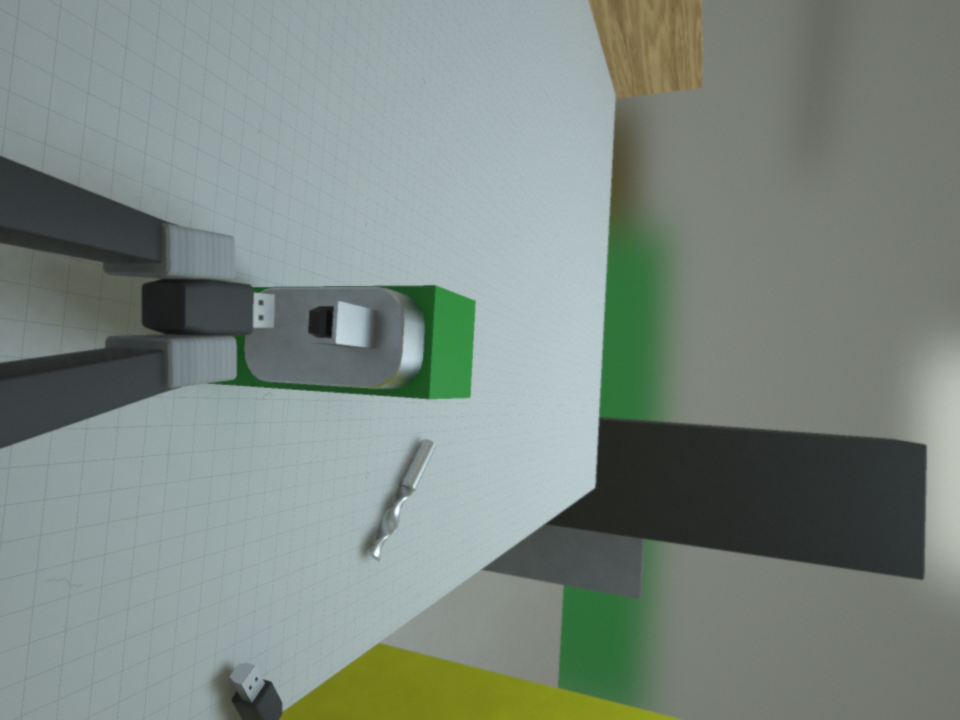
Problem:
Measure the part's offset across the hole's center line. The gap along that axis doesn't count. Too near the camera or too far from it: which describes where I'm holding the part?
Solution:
Too far from it.

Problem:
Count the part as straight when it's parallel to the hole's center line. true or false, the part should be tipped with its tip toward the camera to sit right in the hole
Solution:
true

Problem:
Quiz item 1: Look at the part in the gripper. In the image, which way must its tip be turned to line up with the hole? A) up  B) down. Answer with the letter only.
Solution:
B

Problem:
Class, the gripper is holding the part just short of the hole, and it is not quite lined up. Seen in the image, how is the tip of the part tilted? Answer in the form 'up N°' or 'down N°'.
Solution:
up 4°
